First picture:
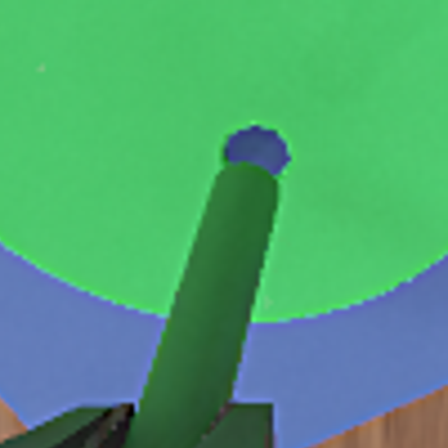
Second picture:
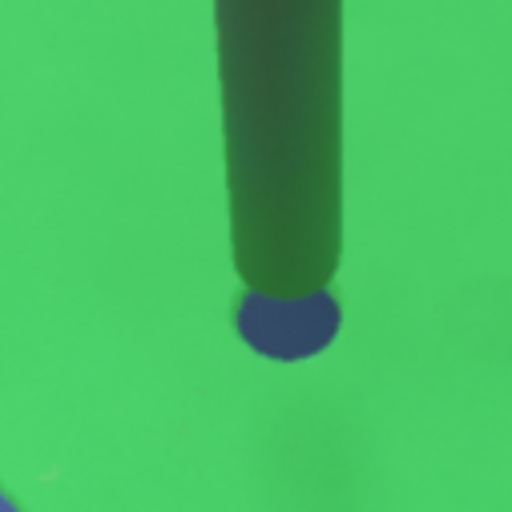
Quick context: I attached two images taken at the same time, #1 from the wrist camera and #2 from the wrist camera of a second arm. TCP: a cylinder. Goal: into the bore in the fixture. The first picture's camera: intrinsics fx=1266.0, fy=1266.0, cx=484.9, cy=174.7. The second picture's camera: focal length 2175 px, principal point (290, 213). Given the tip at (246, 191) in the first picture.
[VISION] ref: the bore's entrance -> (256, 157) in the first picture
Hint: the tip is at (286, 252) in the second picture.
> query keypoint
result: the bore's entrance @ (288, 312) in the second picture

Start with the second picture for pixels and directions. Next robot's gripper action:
It's lined up and straight, so push it straight in.
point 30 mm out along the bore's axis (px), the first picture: (227, 257)
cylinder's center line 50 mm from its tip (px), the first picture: (186, 399)
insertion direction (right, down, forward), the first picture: [-0.02, -0.49, 0.87]
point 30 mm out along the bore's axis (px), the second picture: (283, 141)
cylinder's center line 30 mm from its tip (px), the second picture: (280, 65)
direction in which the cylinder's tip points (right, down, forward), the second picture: [0.02, 0.55, 0.84]
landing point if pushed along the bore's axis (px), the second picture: (288, 311)
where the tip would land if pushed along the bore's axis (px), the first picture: (256, 157)
